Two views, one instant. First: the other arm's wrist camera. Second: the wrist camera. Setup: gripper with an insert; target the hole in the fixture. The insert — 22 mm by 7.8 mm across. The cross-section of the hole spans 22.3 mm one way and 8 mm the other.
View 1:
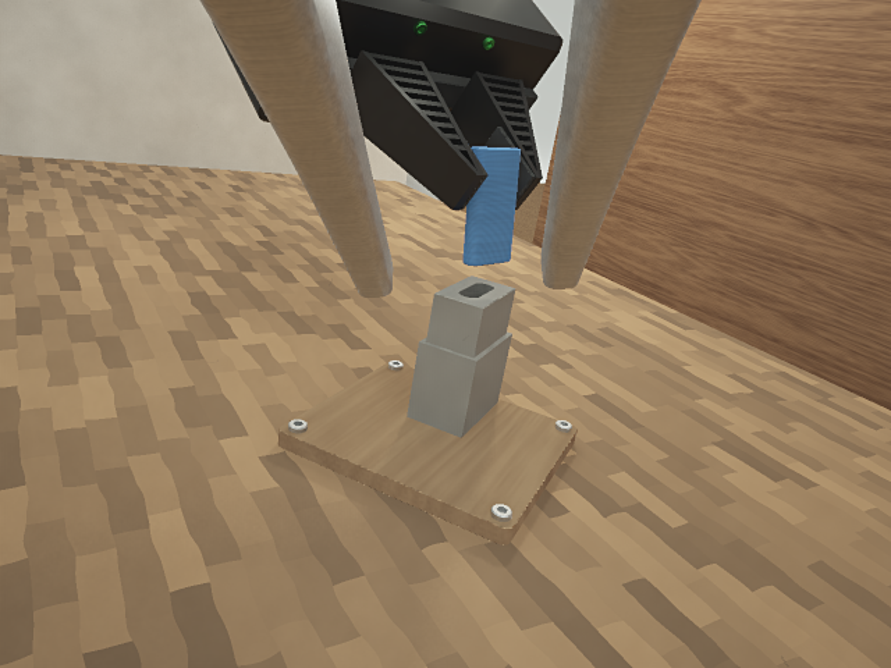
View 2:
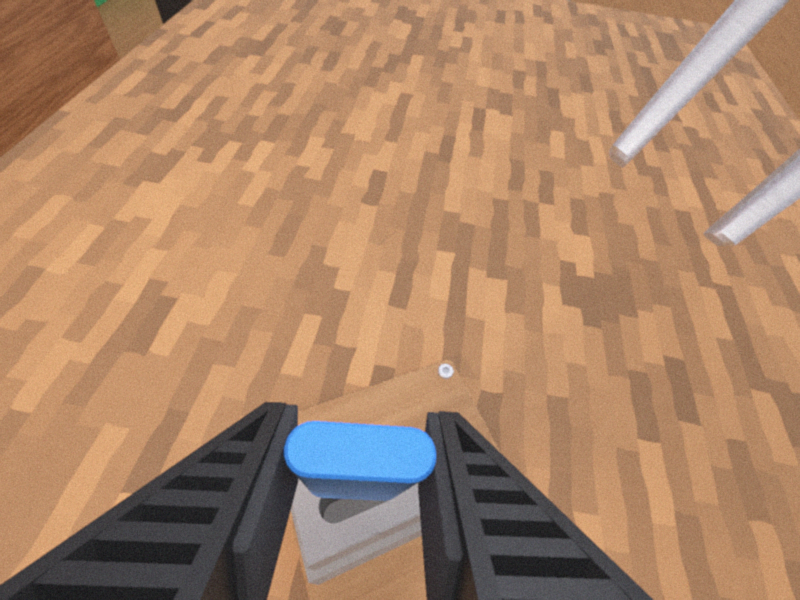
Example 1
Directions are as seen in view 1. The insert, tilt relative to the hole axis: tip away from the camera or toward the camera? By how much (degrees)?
toward, 3°
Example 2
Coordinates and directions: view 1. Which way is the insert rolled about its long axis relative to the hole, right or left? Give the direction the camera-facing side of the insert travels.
left
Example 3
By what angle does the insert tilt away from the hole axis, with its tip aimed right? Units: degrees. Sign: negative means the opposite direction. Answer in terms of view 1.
6
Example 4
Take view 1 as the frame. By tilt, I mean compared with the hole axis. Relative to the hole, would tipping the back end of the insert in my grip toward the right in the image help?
Yes
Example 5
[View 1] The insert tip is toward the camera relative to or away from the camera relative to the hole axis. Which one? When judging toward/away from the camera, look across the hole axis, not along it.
away
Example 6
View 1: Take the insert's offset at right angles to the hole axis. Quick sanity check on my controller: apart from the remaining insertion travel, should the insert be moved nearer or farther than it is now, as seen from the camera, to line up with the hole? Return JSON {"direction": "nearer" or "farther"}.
{"direction": "nearer"}
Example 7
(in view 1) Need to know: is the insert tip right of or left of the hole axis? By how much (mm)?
right, 1.7 mm
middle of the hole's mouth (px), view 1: [476, 290]
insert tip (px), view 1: [486, 262]
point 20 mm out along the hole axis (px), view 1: [486, 239]
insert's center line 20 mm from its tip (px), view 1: [491, 209]
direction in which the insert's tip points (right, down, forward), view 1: [-0.06, 0.95, 0.31]
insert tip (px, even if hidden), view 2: [354, 480]
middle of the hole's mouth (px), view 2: [362, 493]
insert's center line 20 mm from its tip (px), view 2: [357, 469]
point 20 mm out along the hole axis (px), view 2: [362, 475]
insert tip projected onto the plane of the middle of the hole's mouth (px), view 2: [355, 490]
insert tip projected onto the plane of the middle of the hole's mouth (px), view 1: [481, 290]
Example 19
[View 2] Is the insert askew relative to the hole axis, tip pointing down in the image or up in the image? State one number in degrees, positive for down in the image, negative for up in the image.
-6
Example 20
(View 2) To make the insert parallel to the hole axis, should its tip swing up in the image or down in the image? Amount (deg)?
down, 6°
